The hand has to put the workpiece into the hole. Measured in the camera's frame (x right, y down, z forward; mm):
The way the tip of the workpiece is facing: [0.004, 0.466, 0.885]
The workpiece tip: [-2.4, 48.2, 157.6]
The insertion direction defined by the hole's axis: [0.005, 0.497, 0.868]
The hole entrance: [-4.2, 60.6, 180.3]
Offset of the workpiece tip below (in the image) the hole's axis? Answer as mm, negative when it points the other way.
0.5
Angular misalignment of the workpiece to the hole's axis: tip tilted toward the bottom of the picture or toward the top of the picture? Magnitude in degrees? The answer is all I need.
up, 2 degrees
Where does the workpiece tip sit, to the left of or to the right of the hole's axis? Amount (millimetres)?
right, 1.9 mm
